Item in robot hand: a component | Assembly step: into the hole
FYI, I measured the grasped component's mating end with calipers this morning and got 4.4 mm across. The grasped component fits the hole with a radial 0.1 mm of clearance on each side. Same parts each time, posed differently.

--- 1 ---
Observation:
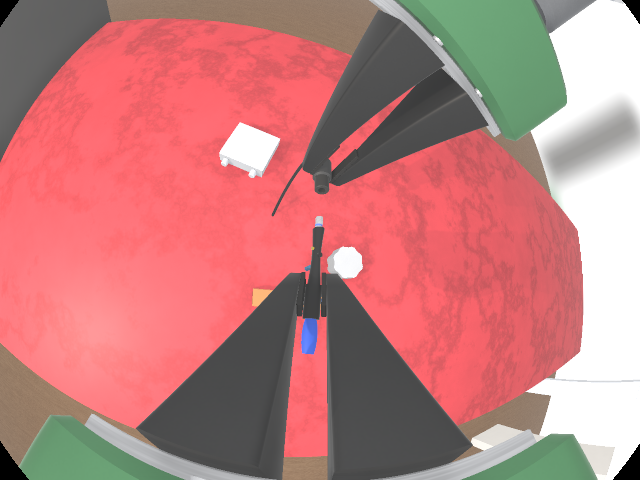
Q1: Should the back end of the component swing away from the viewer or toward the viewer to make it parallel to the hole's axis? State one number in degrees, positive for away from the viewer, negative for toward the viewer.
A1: 0
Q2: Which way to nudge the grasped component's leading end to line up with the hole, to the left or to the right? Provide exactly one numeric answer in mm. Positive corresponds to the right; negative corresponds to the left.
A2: +1.0
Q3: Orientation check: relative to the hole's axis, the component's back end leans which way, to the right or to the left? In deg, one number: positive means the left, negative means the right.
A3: +3
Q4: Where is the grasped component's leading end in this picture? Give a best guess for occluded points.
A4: (319, 217)
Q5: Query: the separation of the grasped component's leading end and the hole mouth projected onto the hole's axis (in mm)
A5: 16.3 mm

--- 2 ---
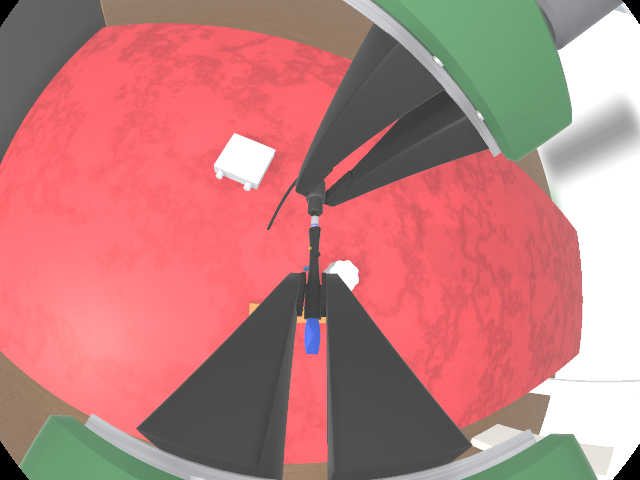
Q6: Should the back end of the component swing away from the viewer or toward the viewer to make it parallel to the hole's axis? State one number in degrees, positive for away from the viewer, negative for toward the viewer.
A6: 0
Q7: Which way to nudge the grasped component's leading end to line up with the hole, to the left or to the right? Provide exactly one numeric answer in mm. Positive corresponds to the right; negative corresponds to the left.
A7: 0.0
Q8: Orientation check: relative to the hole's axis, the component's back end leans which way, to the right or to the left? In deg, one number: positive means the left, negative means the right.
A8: 0
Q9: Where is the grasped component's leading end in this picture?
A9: (315, 217)
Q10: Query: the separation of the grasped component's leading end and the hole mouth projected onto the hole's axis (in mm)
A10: 3.1 mm

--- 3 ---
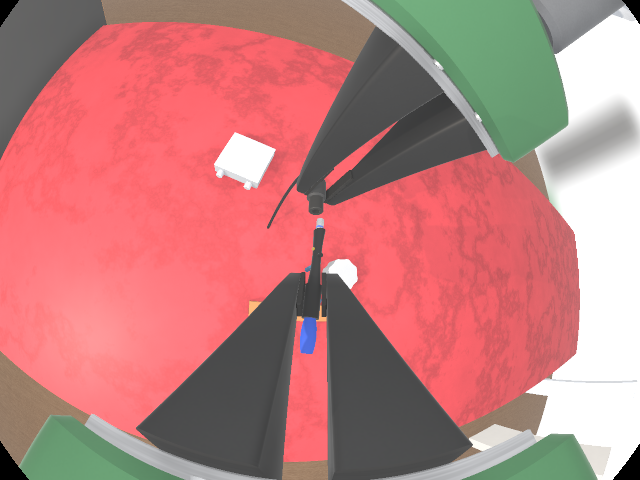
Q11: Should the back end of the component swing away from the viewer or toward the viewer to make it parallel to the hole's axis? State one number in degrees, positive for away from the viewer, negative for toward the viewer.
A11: +4
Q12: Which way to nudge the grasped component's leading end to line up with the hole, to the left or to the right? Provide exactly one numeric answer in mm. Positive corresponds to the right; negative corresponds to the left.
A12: -2.9
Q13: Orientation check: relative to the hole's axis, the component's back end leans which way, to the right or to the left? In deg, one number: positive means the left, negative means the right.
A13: +4
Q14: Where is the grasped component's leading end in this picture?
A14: (320, 219)
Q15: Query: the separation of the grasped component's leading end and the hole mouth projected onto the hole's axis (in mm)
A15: 5.3 mm

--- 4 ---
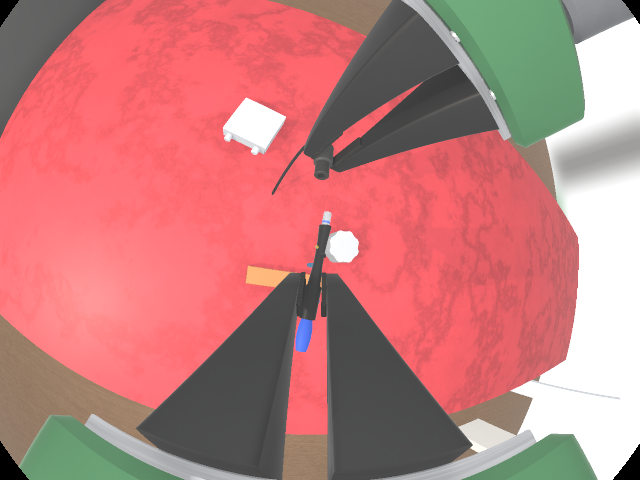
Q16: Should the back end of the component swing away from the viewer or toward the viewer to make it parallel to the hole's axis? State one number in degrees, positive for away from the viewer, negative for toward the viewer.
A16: -7
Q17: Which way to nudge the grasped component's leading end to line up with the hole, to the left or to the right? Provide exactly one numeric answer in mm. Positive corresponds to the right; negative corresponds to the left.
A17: -5.8
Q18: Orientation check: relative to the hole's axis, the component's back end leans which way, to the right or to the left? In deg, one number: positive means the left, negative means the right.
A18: +5
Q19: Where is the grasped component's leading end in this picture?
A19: (327, 212)
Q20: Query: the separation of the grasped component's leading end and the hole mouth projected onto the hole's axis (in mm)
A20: 23.4 mm

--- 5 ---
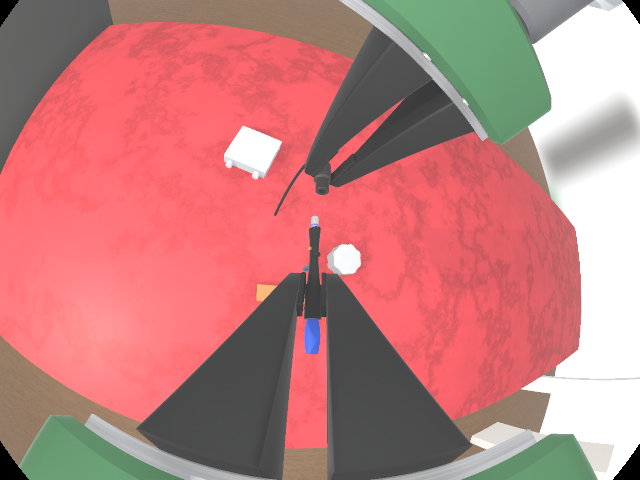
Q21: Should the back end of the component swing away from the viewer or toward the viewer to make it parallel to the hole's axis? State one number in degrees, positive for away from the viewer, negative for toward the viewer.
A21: 0
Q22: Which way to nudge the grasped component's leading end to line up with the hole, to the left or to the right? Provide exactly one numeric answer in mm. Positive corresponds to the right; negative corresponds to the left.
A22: +4.2
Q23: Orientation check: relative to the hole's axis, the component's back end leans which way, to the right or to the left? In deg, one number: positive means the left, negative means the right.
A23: 0
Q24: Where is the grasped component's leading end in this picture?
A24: (315, 217)
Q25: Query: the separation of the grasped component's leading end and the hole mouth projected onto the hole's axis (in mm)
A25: 23.7 mm

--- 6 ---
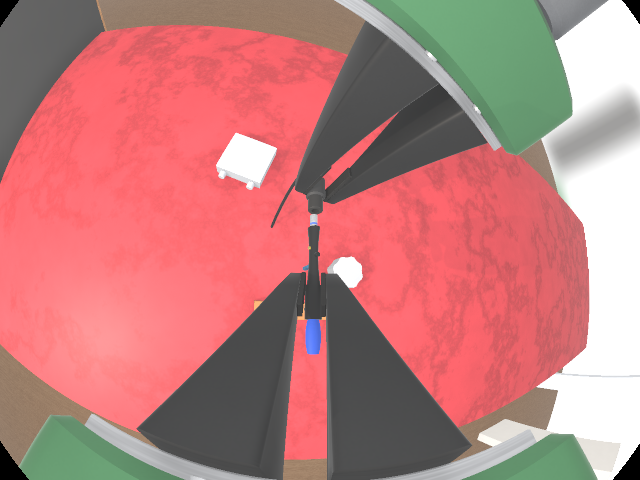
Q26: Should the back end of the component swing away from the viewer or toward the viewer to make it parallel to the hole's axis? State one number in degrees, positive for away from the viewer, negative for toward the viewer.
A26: -2
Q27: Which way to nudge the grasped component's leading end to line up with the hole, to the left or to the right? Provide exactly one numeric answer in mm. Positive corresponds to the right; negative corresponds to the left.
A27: +0.7
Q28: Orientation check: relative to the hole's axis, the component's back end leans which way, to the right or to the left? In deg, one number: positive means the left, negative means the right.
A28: -1
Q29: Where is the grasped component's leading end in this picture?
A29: (313, 215)
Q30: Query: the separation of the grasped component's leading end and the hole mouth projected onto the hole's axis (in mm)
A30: 4.8 mm
